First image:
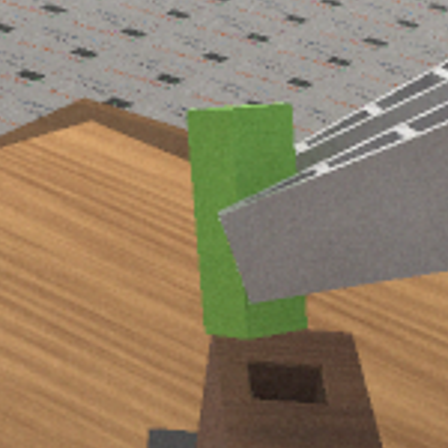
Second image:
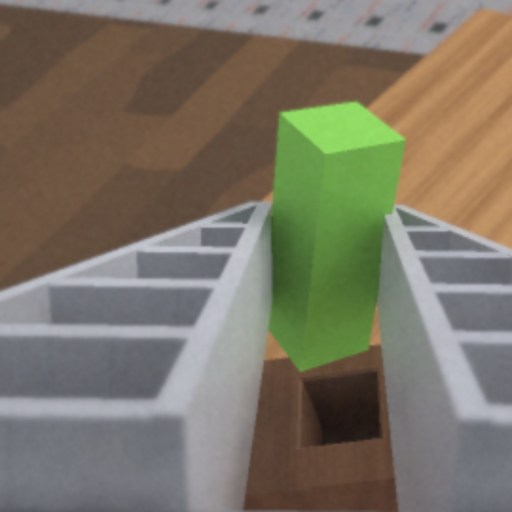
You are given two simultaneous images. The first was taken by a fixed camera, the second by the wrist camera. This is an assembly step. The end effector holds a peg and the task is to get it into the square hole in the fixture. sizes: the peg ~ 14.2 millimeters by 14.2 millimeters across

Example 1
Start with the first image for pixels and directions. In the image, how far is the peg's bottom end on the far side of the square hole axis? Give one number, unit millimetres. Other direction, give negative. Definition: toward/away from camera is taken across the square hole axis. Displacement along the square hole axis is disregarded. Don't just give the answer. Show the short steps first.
The first image: lower end at [255, 331], square hole at [288, 382]
The second image: lower end at [315, 336], square hole at [339, 407]
Let g be the gap along the axis, d the offset away from the first image's camera, and s the offset to the right in the first image
s ≈ -7.7 mm
In the first image it looks 8.7 mm out along the axis: 0.88 g + 0.47 d + 0.01 s = 8.7
In the second image it looks 0.6 mm across the axis (right is positive): 0.9 d - 0.44 s = 0.6
Solving: g = 11.6 mm, d = -3.1 mm
So: -3.1

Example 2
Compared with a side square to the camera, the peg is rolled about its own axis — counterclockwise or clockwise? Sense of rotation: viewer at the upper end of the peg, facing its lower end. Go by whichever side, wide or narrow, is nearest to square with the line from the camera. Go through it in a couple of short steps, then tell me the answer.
Across its lower end, its midline runs from [225, 336] to [285, 325]
Square to the camera, that would run from [219, 333] to [292, 328]
So it's rolled about 36° counterclockwise
So: counterclockwise

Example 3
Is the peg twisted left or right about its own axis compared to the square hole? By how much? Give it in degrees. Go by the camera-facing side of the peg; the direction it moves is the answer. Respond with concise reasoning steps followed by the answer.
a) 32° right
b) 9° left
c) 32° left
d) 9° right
Across its lower end, its midline runs from [225, 336] to [285, 325]
Matched to the square hole, that would run from [219, 334] to [292, 327]
So it's rolled about 32° right
So: a

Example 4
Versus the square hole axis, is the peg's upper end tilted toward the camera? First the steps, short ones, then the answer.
If it were straight, the peg would be seen about 64° from end-on
It's seen about 81° from end-on
Its upper end leans 81 - 64 = 17° away from the camera, so its lower end points toward the camera
So: no

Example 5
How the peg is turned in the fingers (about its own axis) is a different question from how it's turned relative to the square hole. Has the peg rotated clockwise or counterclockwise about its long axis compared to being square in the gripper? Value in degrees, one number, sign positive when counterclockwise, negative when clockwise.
31
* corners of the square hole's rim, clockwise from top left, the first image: [247, 361], [321, 367], [329, 403], [253, 397]
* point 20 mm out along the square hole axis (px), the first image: [302, 291]
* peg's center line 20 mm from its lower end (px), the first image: [247, 227]
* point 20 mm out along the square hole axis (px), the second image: [313, 341]
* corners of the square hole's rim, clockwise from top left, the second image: [301, 380], [376, 369], [379, 436], [299, 446]
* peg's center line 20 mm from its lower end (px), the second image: [326, 247]
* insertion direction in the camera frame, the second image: [0.22, 0.68, 0.70]
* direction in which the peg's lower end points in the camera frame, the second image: [-0.11, 0.81, 0.57]
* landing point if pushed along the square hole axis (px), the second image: [329, 373]
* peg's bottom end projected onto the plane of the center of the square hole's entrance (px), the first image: [248, 383]
